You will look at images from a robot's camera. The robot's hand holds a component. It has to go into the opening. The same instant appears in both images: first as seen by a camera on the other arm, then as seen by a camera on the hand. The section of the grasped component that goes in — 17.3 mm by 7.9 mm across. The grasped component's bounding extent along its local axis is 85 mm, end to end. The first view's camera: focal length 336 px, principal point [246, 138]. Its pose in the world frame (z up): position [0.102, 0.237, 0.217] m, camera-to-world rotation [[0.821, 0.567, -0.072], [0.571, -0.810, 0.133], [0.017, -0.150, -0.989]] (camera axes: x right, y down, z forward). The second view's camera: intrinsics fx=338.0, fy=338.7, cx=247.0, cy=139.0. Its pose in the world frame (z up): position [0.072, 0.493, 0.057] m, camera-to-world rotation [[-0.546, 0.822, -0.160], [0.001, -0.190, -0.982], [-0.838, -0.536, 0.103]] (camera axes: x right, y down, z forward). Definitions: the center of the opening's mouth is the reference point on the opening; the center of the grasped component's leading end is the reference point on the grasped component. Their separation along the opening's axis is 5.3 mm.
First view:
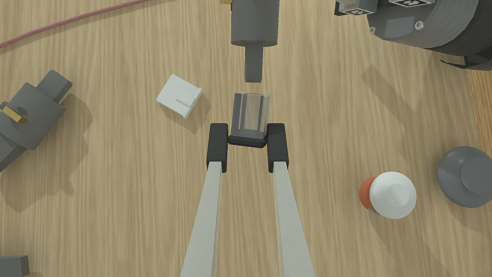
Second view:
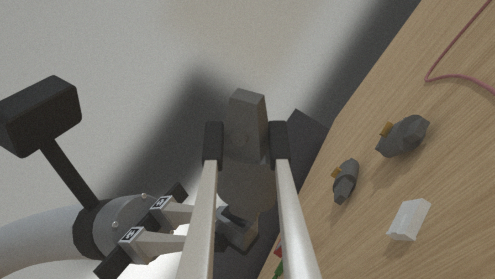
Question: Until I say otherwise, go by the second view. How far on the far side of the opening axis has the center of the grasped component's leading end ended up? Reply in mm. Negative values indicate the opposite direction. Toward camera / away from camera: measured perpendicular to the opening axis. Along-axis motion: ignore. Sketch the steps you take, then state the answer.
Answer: The second view: leading end at [244, 214], opening at [235, 216]
The first view: leading end at [252, 82], opening at [254, 93]
Let g be the gap along the axis, d the offset away from the second view's camera, and s the offset to the right in the second view
s ≈ 5.8 mm
In the second view it looks 0.9 mm out along the axis: 0.53 g + 0.85 d - 0.02 s = 0.9
In the first view it looks 5.5 mm out along the axis: 1.0 g - 0.01 d + 0.02 s = 5.5
Solving: g = 5.4 mm, d = -2.1 mm
Answer: -2.1
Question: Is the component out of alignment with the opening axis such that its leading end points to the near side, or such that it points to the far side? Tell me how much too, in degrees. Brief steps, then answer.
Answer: Leading end at [244, 214]
50 mm back along its center line: [245, 154]
If it were straight, that would be at [243, 159]
The difference has a component of 4.9 px to the far side
At about 1.49 px/mm, that's 4.9 / 1.49 = 3.3 mm
Its tail end leans asin(3.3 / 50) = 4° that way, so its leading end points to the near side
Answer: Near side, 4°
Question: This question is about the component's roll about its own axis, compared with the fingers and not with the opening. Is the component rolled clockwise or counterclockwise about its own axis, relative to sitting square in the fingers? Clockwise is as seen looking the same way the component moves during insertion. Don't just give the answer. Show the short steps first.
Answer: Across its leading end, its midline runs from [233, 209] to [256, 218]
Square in the fingers, that would run from [232, 214] to [257, 214]
So it's rolled about 26° clockwise
Answer: Clockwise
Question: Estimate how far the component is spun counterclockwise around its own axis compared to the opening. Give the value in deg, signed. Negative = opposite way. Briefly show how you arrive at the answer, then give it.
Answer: Across its leading end, its midline runs from [233, 209] to [256, 218]
Matched to the opening, that would run from [234, 207] to [255, 220]
So it's rolled about 11° counterclockwise
Answer: 11
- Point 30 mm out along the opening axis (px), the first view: [260, 29]
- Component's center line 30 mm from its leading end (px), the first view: [254, 19]
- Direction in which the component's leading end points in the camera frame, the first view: [-0.03, 0.98, 0.17]
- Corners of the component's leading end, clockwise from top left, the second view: [235, 205], [258, 214], [254, 223], [230, 213]
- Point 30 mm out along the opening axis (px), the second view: [233, 186]
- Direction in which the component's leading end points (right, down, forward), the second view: [-0.02, 0.75, 0.66]
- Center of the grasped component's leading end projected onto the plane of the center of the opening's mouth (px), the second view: [244, 218]
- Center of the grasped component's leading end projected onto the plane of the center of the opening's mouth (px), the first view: [251, 93]
